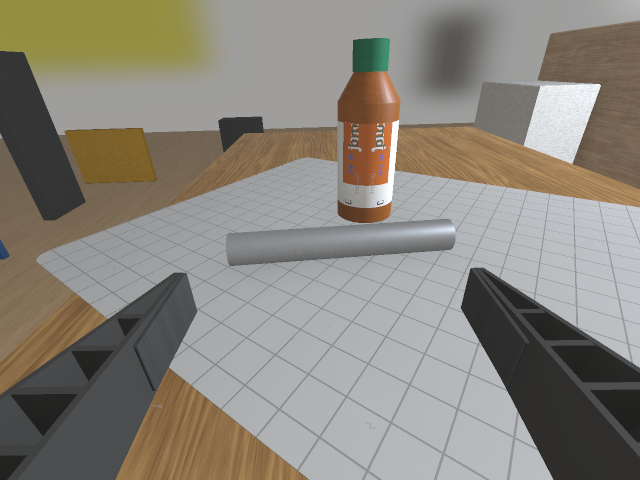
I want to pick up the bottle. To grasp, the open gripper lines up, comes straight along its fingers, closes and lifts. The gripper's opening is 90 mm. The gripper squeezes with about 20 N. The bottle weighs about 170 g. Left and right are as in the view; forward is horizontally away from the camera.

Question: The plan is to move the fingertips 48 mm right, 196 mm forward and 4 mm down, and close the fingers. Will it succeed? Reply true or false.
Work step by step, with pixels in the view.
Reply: Open fingertips: (325, 156) and (428, 153)
Their height above the table: 56 mm
Way in: clear.
The fingers overlap it by 22 mm from their tips.
Width at the pads: 49 mm
Once gripped, the pads press on it about 15° from head-on.
Weight: about 170 g
Center of mass: (366, 149)
The pads can hold that.
Answer: true
